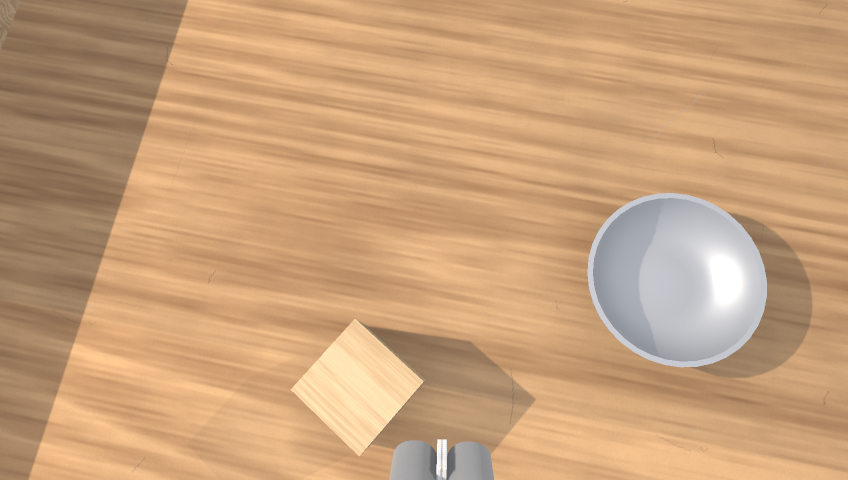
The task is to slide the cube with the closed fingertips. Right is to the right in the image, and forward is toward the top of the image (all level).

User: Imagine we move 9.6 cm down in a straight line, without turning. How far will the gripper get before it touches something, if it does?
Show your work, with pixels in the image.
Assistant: Path of the gripper's tip: [442, 456] to [442, 426]
Height above the table: 15.6 cm to 6.0 cm
Nothing is in the way.
Answer: All the way
